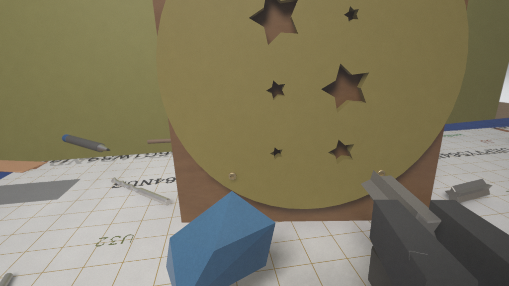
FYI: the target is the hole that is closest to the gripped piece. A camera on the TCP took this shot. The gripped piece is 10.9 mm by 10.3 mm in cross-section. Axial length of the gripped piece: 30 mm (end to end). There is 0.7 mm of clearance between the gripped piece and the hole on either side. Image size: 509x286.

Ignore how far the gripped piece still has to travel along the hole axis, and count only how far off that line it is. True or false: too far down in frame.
False
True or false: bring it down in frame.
True
